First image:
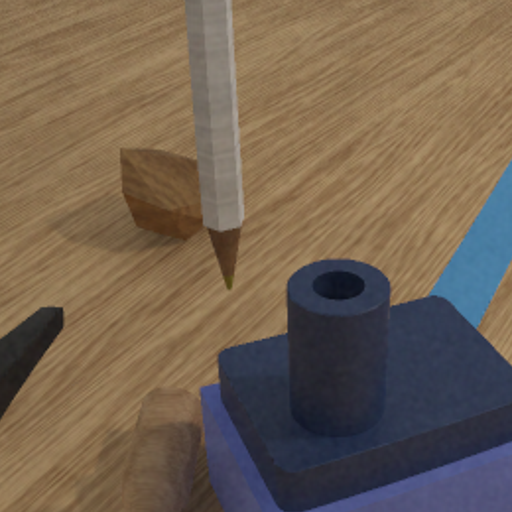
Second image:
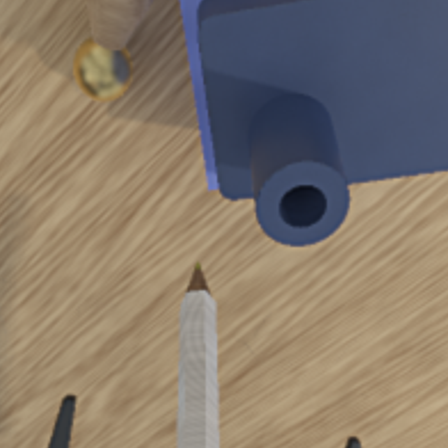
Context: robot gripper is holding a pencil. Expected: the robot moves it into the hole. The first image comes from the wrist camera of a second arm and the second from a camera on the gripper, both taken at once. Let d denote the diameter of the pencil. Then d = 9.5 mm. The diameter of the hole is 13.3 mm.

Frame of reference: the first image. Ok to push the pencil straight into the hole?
Not yet. Move the pencil 0.0262 m to the right and 0.0167 m away from the viewer. Then push it straight in.
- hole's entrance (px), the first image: [338, 285]
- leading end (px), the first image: [229, 289]
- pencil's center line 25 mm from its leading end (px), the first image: [221, 192]
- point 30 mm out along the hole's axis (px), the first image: [339, 178]
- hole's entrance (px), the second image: [302, 206]
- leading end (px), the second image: [197, 263]
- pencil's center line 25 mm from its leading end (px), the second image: [197, 320]
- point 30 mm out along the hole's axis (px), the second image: [314, 272]
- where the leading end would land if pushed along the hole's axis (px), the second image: [197, 241]
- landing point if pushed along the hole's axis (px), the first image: [232, 327]
